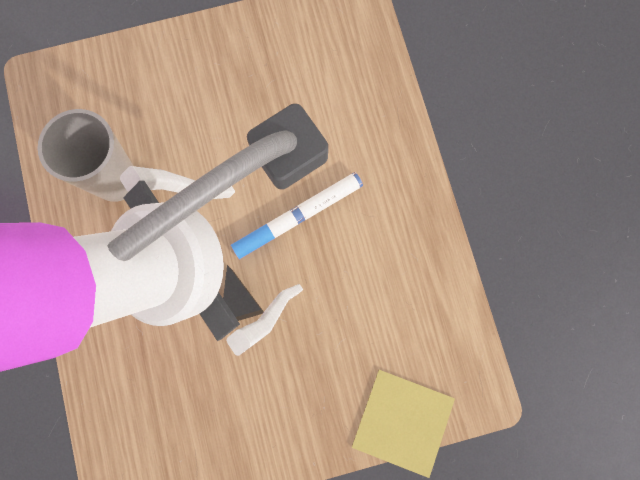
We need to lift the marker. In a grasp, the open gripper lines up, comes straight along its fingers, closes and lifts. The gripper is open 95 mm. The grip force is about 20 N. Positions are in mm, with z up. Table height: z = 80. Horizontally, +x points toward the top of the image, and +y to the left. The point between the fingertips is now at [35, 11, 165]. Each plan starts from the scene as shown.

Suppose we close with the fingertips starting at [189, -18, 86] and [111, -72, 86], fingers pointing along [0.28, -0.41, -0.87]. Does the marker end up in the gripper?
No

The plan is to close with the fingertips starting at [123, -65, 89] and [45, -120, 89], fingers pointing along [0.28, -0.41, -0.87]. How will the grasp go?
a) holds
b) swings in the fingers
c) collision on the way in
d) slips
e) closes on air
d

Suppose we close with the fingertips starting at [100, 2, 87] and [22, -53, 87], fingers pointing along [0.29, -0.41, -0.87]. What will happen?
It's held firmly, and lifts cleanly.

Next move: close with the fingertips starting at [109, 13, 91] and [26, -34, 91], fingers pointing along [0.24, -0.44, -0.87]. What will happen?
It's held firmly, and lifts cleanly.

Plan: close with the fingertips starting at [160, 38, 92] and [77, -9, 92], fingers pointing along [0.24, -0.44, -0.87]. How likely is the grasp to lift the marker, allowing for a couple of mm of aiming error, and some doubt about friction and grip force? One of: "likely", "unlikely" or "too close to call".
unlikely

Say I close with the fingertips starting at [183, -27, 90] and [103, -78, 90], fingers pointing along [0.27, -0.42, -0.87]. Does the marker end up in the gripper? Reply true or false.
false

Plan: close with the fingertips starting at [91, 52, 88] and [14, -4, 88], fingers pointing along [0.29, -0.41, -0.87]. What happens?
It's held firmly, and lifts cleanly.

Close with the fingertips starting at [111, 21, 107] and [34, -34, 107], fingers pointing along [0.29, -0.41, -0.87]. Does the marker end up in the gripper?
No.

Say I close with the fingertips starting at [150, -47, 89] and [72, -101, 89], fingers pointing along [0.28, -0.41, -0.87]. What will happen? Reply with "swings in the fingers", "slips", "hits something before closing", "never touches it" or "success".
success

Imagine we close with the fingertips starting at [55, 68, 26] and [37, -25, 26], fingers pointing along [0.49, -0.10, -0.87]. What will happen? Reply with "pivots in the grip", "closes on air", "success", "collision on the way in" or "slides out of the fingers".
collision on the way in

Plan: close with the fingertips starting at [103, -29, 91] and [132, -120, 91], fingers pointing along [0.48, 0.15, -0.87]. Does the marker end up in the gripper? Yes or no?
No
